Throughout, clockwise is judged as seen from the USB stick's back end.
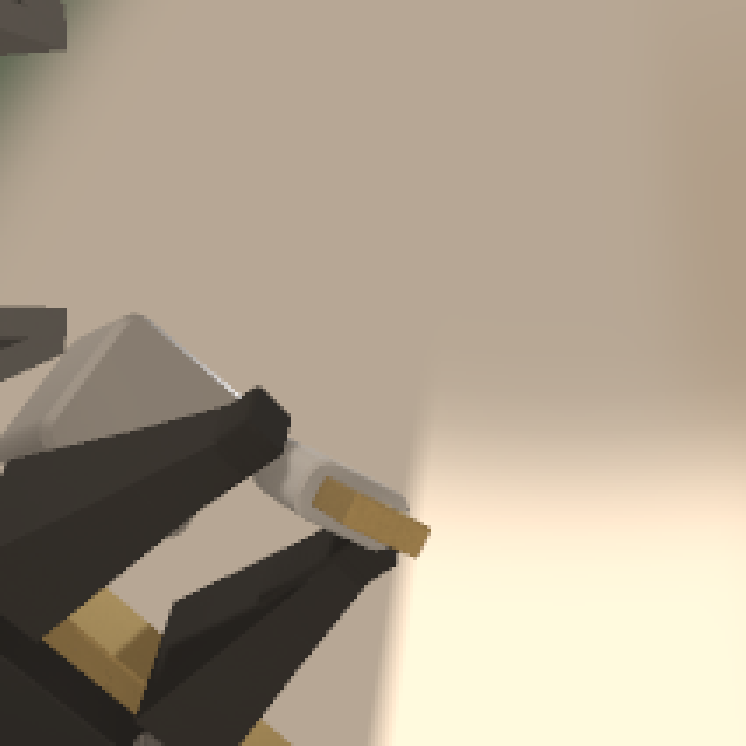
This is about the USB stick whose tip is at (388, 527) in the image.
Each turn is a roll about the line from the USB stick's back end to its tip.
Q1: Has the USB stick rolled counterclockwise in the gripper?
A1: No
